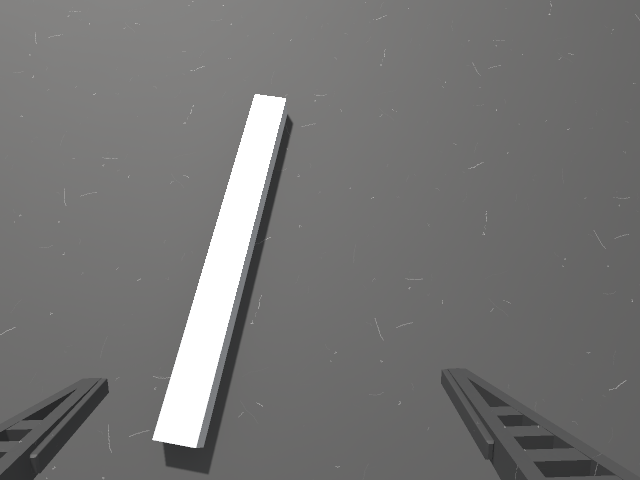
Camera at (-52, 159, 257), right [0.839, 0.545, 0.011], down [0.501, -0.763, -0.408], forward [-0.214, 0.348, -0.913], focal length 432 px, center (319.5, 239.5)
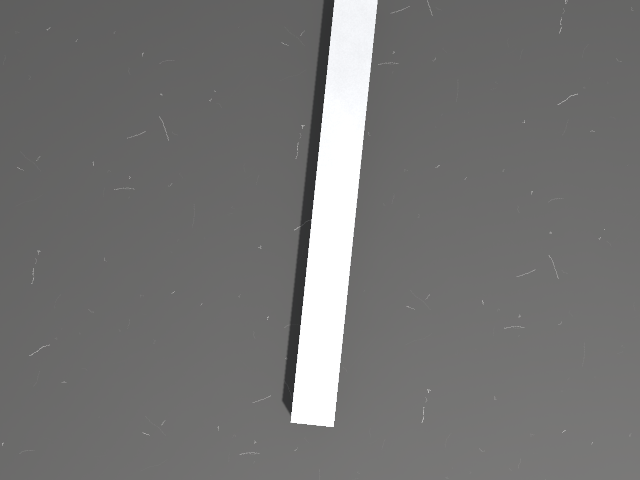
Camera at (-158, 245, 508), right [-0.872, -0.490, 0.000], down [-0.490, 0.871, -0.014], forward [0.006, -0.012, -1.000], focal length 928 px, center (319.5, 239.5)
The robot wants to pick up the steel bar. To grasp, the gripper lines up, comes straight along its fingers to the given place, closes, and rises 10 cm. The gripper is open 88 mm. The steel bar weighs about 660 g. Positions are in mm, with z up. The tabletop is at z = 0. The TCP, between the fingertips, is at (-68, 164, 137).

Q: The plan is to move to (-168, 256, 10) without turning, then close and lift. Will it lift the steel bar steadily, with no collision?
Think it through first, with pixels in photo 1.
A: Open fingertips: (180, 192) and (315, 189)
Their height above the table: 10 mm
Way in: clear.
The fingers overlap it by 9 mm from their tips.
Width at the pads: 24 mm
Once gripped, the pads press on it about 15° from head-on.
Weight: about 660 g
Center of mass: (233, 244)
That's more twist than the pads can resist.
Answer: No.

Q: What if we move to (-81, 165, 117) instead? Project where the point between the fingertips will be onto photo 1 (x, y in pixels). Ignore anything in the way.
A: (250, 359)

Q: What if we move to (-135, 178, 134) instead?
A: (129, 219)

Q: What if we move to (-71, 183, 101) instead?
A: (308, 339)

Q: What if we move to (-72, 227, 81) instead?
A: (361, 262)

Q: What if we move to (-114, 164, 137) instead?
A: (144, 288)

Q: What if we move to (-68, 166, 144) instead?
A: (279, 369)
